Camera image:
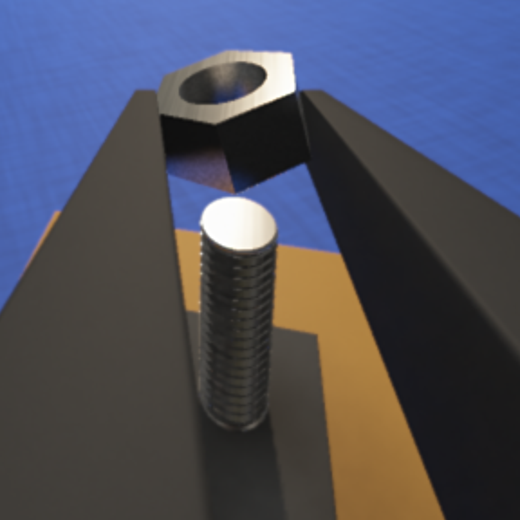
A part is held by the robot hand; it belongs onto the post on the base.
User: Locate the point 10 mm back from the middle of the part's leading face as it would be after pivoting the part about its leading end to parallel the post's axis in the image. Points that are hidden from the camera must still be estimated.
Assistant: (241, 98)
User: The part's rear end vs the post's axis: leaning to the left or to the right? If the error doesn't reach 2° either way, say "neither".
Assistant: left
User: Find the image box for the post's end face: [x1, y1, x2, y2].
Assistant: [203, 198, 275, 249]
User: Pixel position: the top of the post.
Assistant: (238, 222)
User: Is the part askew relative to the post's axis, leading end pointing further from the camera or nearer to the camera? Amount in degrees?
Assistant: 0°
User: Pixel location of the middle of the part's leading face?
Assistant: (239, 145)
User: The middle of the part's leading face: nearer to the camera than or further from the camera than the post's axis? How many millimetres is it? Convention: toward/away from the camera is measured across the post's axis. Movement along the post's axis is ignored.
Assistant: nearer, 1.9 mm
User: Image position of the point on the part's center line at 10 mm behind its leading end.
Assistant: (226, 99)
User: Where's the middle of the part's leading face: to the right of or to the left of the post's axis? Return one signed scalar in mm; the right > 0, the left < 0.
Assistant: -0.3
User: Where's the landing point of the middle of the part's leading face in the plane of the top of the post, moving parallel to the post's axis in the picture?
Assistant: (236, 228)
